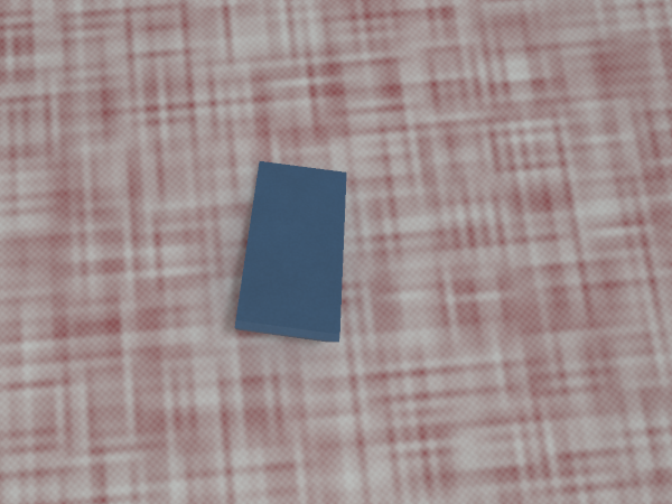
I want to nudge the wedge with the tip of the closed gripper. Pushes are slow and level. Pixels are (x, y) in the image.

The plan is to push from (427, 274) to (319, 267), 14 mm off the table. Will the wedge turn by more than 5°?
No.

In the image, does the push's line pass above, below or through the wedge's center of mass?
Through it

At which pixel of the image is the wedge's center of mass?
(291, 269)

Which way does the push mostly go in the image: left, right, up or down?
left
